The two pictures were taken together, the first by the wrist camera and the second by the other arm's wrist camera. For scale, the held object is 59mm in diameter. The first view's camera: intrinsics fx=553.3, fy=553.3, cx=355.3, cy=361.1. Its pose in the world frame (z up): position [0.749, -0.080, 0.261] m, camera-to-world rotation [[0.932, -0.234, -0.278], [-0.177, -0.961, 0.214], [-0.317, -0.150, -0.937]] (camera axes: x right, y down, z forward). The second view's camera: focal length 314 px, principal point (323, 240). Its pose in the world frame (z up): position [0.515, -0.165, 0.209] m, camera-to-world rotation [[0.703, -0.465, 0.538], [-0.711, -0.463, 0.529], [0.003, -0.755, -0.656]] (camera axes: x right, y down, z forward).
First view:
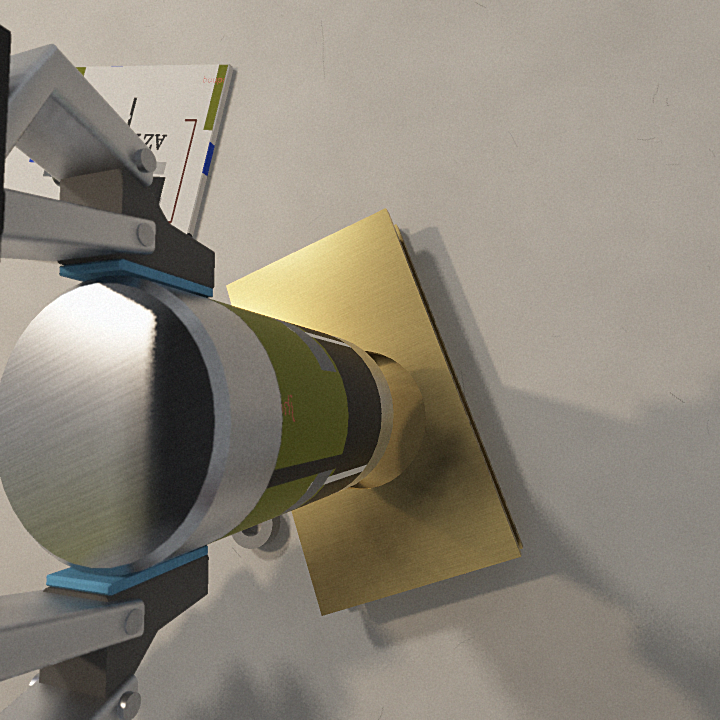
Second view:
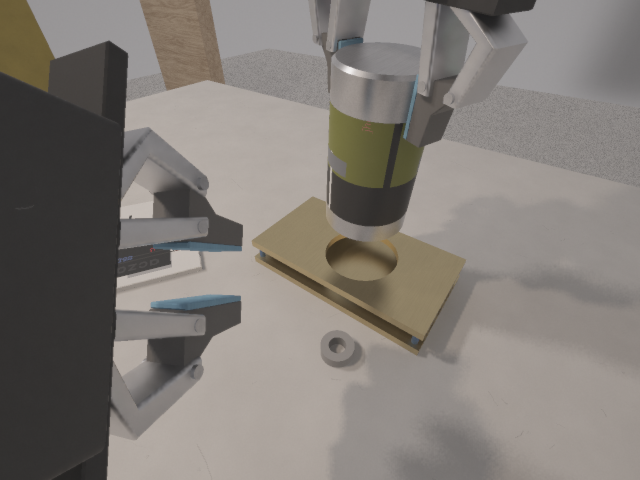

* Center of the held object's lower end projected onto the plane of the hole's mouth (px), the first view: (354, 419)
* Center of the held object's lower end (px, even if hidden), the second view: (364, 215)
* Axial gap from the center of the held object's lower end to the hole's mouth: 40.4 mm
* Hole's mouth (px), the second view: (361, 253)
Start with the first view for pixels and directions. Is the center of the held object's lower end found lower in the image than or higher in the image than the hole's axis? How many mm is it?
0.3 mm lower
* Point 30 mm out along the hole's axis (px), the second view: (364, 225)
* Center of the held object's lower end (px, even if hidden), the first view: (320, 413)
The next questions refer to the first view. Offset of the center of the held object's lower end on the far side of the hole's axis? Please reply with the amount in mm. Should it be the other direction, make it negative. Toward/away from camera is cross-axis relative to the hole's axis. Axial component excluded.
1.6
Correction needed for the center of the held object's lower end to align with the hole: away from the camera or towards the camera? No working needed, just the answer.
Towards
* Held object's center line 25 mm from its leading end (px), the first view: (289, 414)
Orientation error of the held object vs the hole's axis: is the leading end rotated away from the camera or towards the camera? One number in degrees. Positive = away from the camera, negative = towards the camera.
-0.9
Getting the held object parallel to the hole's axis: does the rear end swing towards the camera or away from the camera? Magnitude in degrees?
0.9° towards
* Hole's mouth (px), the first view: (357, 418)
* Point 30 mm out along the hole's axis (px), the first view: (333, 414)
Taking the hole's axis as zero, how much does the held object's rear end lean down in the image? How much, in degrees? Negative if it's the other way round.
4.7
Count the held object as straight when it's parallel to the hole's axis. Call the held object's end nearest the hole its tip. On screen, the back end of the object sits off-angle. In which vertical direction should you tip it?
Up
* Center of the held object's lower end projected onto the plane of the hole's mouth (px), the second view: (360, 254)
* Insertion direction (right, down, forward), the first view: [0.32, 0.15, 0.94]
